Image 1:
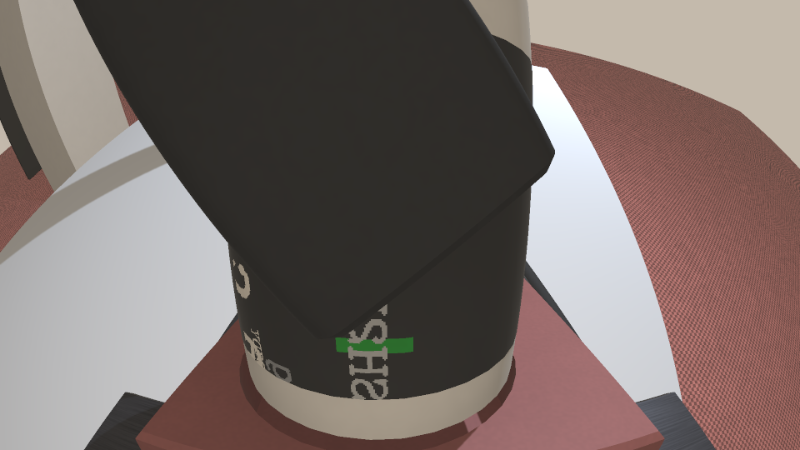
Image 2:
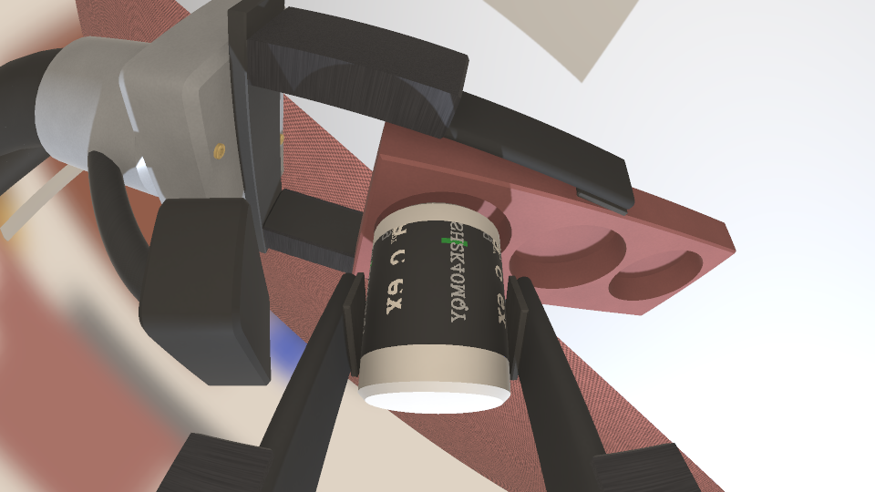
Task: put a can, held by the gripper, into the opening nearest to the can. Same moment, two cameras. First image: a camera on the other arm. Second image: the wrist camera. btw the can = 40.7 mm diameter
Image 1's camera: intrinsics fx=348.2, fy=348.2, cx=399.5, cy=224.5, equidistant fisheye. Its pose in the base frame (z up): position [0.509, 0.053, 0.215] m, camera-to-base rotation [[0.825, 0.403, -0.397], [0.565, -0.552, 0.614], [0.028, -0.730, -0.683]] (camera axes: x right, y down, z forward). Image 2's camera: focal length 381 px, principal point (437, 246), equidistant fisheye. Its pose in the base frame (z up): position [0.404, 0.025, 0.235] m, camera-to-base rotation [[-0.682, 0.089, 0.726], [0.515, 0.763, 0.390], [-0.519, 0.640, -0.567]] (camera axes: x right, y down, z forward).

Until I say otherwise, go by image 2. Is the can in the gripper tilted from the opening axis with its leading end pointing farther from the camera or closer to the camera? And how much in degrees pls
0°
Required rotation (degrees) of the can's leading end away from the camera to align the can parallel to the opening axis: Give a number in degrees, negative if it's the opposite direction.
0
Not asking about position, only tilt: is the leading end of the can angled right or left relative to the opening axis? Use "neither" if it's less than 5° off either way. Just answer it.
neither
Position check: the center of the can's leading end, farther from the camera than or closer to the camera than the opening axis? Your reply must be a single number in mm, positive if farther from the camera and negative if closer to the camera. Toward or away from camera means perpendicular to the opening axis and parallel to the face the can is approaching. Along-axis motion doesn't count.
0
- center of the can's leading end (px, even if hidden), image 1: (379, 356)
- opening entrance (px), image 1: (376, 351)
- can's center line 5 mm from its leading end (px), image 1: (379, 329)
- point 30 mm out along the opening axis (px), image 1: (373, 164)
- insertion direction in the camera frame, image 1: [0.00, 0.98, 0.21]
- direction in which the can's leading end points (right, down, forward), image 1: [0.00, 0.98, 0.20]
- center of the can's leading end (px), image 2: (436, 238)
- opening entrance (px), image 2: (442, 237)
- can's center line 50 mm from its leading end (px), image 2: (434, 393)
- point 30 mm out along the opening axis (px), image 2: (441, 323)
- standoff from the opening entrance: 0 mm
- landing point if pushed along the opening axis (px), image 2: (436, 237)
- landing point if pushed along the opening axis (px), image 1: (379, 357)
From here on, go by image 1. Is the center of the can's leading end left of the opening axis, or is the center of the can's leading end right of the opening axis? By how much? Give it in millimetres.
0 mm
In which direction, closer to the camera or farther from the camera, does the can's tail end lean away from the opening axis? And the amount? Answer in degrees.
0°
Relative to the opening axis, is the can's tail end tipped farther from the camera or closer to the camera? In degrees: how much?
0°
